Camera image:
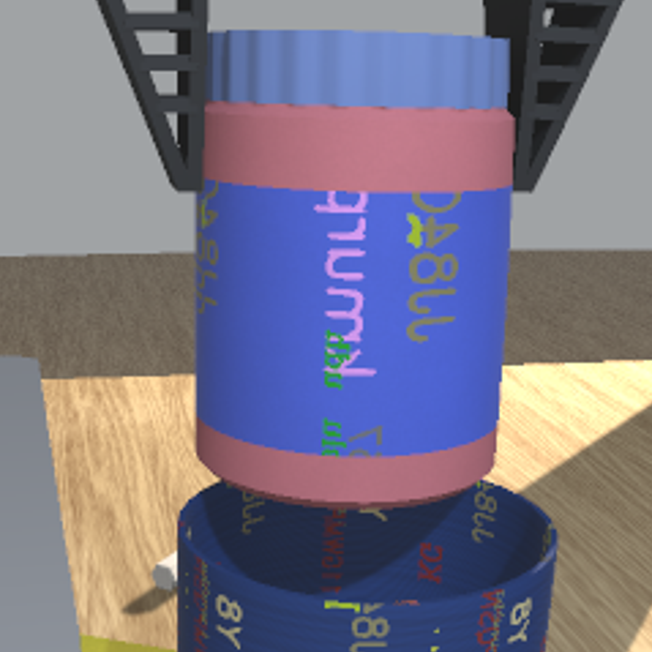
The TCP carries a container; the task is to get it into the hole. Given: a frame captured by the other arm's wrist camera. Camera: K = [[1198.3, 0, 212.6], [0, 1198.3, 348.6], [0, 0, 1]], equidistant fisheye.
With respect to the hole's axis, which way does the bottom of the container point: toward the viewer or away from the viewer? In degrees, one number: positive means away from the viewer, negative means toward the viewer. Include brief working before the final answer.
If it were straight, the container would be seen about 71° from end-on
It's seen about 71° from end-on
Its rear end leans 71 - 71 = 0°
Answer: 0
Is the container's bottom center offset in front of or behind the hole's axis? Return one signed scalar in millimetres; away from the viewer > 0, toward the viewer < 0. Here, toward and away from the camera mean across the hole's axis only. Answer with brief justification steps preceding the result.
Bottom at [345, 458], hole at [368, 522]
Gap along the axis ≈ 5.6 mm
Pushed straight in, it lands at [343, 486]
Its miss has a component of 34.6 px away from the viewer
Scale that way ≈ 1.91 px/mm
Offset = 34.6 / 1.91 = 18.1 mm
Answer: 18.1
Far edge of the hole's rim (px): [369, 463]
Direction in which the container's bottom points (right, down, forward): [-0.01, 0.97, 0.24]
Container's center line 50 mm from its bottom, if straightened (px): [353, 197]
